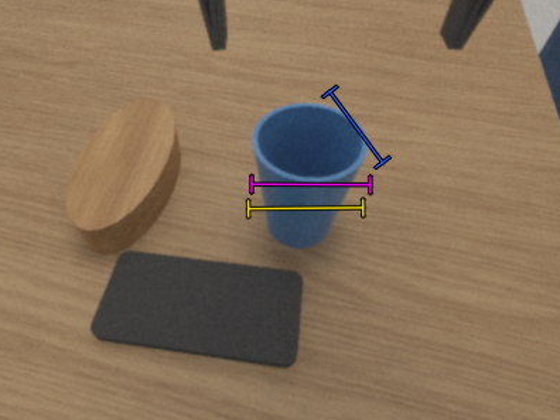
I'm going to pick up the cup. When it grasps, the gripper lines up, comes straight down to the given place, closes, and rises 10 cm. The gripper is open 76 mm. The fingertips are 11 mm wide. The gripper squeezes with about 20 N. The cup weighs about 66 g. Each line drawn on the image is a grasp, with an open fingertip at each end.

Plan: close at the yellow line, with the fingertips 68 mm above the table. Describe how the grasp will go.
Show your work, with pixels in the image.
Open fingertips: (248, 208) and (363, 207)
Way in: clear.
The fingers overlap it by 27 mm from their tips.
They meet a corner or a slope.
That's too steep for friction to hold.
Answer: It slips out as the fingers close.
